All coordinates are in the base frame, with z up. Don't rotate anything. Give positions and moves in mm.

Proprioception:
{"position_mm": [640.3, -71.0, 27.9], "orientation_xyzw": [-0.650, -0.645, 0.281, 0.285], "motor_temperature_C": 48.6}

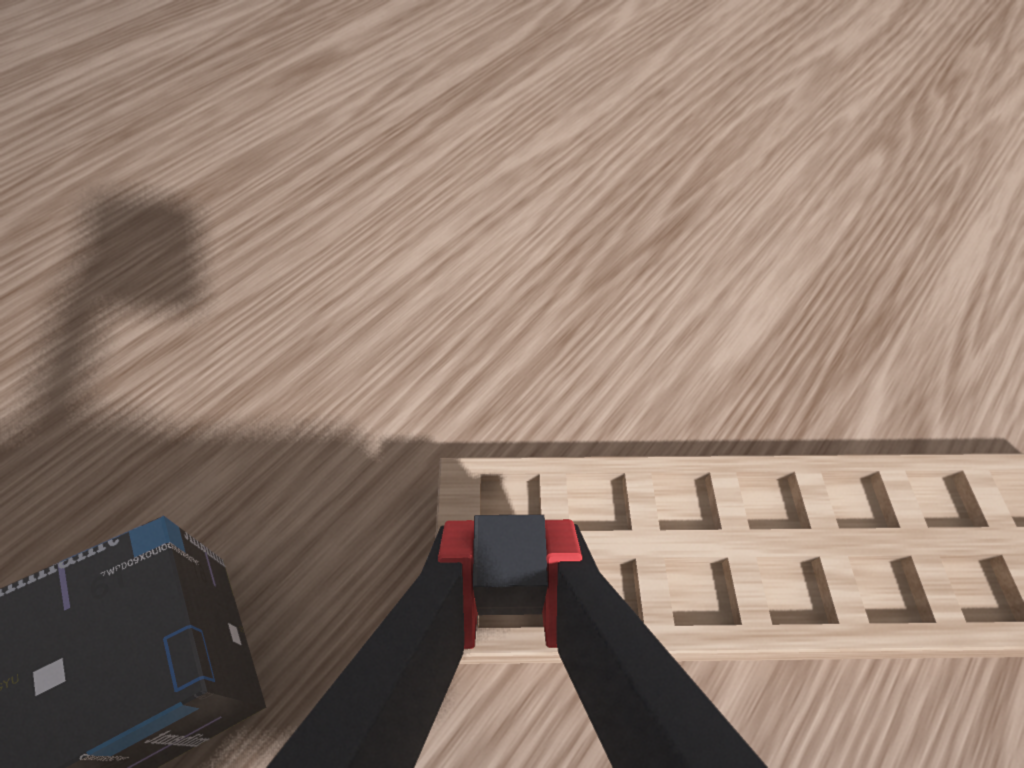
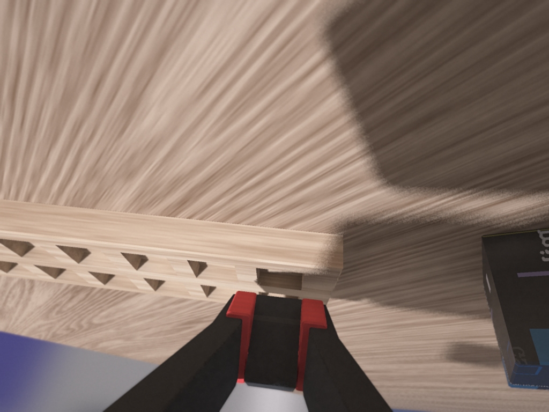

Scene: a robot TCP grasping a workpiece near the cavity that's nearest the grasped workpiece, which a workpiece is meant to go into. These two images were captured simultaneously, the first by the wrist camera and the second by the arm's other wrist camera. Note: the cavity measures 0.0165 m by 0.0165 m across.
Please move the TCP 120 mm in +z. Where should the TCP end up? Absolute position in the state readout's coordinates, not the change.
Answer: [640.3, -71.0, 147.9]
